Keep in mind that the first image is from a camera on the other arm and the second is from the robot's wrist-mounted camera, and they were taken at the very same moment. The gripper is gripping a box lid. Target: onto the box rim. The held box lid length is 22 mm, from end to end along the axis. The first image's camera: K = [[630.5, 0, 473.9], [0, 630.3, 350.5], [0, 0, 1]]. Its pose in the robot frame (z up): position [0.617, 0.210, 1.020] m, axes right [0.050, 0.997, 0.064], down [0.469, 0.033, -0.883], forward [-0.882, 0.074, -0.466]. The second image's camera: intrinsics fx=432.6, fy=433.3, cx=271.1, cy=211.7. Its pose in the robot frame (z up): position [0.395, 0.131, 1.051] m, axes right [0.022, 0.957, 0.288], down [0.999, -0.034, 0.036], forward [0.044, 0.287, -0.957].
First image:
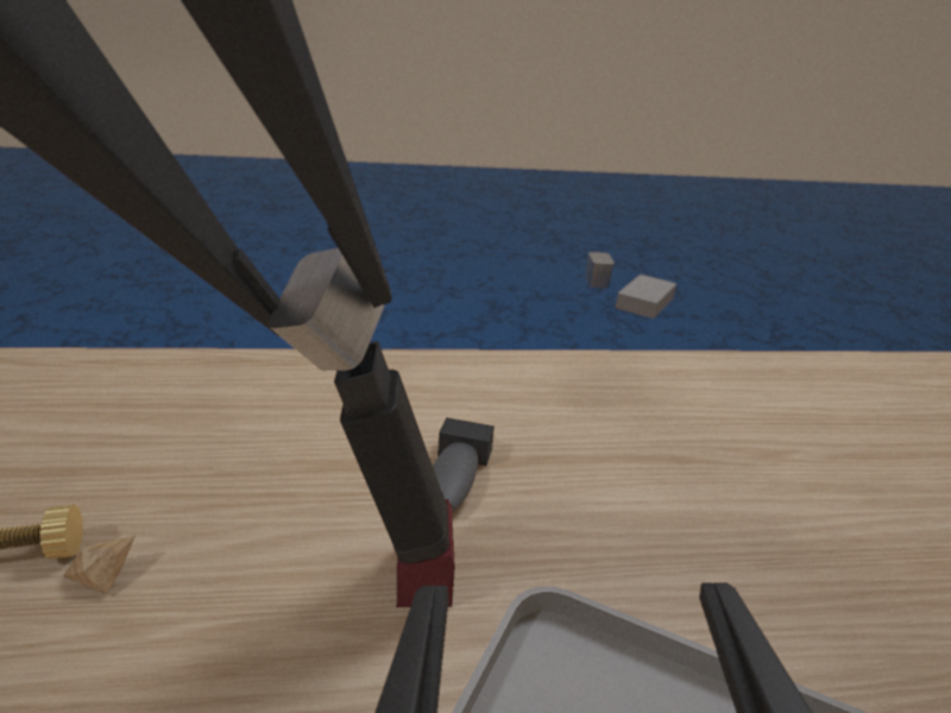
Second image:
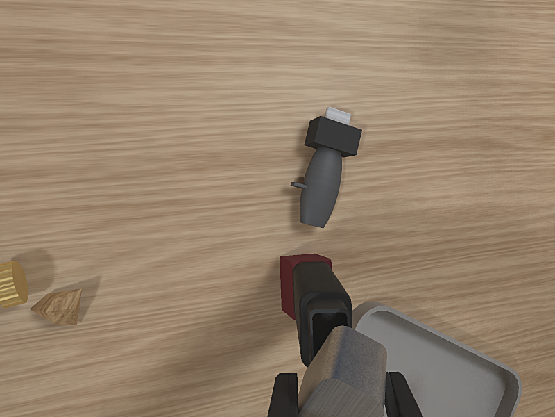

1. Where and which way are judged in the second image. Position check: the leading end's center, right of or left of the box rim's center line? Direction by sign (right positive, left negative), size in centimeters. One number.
0.2

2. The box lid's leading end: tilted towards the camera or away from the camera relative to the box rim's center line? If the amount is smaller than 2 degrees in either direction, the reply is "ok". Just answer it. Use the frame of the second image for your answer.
Towards

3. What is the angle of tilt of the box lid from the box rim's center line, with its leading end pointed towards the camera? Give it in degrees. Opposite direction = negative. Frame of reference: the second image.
14

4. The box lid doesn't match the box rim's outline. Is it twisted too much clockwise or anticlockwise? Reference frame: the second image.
clockwise

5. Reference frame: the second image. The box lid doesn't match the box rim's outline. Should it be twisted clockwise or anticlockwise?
anticlockwise

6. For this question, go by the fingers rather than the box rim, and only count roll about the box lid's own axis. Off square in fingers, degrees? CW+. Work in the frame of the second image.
+27°

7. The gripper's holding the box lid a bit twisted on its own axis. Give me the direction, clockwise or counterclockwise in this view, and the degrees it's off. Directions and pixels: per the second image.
Clockwise, 27°

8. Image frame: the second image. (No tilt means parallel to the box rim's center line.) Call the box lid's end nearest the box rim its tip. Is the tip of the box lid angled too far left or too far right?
Too far right

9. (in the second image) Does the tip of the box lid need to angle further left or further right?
Further left

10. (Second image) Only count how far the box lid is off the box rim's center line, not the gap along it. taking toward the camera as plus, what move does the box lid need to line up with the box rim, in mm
+4 mm

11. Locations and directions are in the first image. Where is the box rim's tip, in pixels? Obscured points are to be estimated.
(357, 361)

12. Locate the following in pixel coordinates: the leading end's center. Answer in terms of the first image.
(352, 333)

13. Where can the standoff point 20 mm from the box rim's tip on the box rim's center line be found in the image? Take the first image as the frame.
(334, 304)

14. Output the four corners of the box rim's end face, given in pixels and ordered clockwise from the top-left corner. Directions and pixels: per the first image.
(341, 349), (379, 339), (374, 374), (332, 384)

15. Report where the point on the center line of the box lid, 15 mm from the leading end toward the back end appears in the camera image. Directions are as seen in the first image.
(320, 302)

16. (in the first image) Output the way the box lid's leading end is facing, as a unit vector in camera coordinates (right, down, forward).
[0.46, 0.56, 0.69]

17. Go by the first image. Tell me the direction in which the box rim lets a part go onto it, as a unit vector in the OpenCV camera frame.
[0.24, 0.85, 0.47]

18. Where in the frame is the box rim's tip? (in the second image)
(330, 342)

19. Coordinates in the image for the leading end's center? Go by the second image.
(343, 365)

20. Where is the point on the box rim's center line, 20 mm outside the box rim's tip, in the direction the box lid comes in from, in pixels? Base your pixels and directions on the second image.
(339, 368)

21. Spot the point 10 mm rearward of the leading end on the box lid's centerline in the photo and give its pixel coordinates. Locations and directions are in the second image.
(339, 389)

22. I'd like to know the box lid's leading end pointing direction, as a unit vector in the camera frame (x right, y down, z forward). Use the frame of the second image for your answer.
[0.27, -0.37, 0.89]

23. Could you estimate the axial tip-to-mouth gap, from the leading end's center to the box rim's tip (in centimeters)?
1.1

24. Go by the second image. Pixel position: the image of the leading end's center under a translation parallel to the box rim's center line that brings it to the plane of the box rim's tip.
(338, 351)

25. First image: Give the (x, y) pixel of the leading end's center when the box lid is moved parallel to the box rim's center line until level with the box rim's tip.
(364, 363)
